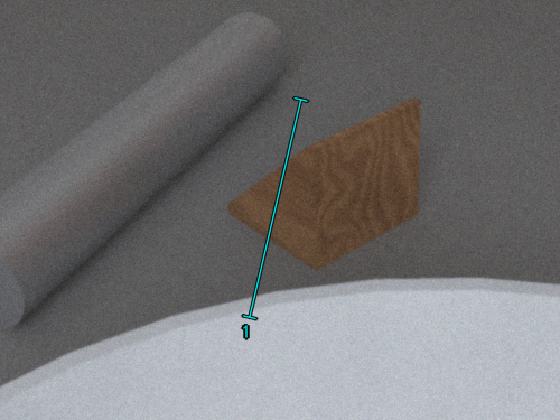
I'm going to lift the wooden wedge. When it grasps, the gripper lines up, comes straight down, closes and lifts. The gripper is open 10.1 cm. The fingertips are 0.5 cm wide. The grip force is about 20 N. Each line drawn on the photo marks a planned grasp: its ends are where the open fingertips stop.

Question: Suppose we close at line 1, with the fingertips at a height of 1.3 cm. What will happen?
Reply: It slips out as the fingers close.
